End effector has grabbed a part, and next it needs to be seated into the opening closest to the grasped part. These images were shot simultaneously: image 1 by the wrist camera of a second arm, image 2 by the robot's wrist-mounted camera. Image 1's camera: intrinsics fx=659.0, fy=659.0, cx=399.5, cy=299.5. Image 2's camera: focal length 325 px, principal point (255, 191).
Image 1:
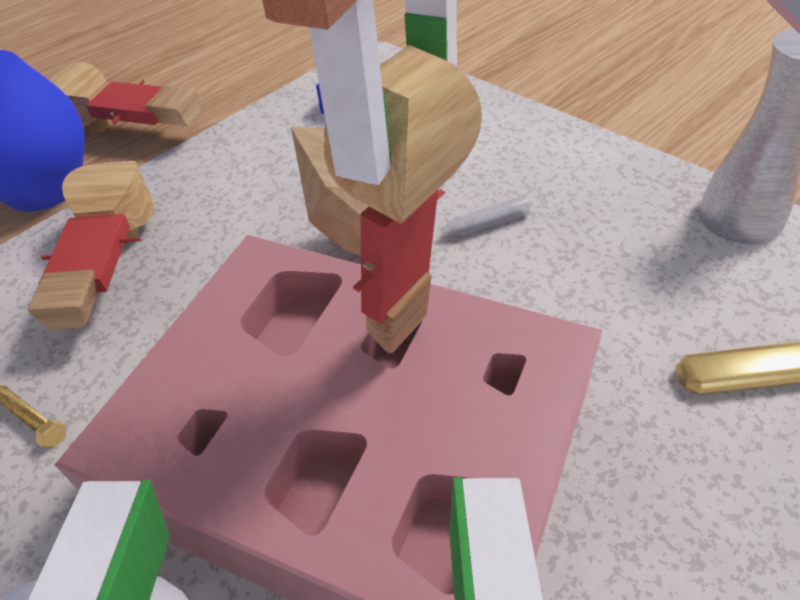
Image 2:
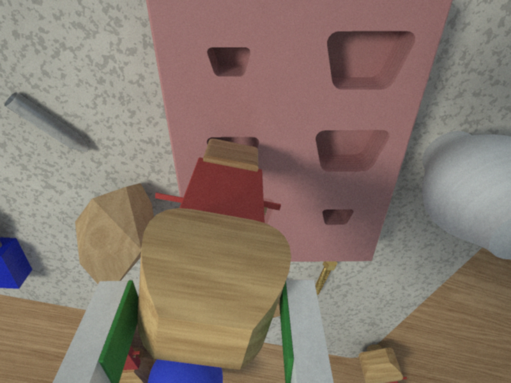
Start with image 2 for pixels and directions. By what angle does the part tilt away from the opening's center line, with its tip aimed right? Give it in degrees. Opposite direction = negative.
1

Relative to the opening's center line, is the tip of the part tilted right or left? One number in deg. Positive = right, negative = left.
1

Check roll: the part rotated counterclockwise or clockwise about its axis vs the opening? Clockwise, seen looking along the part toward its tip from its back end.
clockwise

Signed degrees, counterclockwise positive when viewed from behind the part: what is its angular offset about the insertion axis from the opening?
-12

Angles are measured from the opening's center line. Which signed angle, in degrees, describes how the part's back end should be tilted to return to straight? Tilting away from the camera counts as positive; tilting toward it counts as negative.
+7°

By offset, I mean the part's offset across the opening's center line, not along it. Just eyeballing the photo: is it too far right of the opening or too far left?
It's too far left.

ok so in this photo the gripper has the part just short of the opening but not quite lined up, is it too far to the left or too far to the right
too far to the left

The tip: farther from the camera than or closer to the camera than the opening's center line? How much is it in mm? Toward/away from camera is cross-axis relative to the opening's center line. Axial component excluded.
2 mm closer

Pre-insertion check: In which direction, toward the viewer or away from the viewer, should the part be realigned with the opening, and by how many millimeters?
Away from the viewer, 2 mm
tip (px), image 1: (393, 324)
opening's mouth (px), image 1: (389, 336)
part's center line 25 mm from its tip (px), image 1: (396, 275)
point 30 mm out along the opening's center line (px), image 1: (381, 276)
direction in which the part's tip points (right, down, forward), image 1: [-0.04, 0.63, 0.77]
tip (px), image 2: (231, 156)
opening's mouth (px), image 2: (233, 152)
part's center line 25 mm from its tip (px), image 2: (227, 181)
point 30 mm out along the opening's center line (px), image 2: (229, 189)
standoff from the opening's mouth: 7 mm
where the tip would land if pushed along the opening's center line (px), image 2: (232, 148)
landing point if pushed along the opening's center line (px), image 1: (395, 337)
